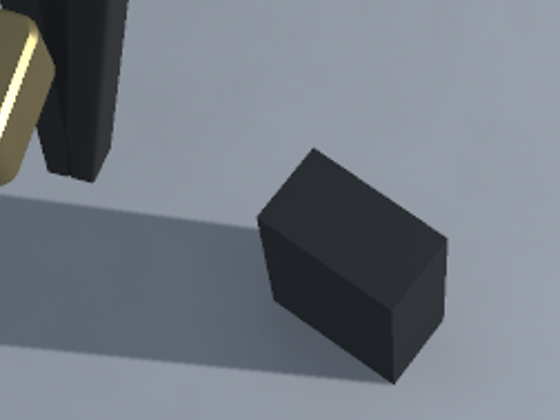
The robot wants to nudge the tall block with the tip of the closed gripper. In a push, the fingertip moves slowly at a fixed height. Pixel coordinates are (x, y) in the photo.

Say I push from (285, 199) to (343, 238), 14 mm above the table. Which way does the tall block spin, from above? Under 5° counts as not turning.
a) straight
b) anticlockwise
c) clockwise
c
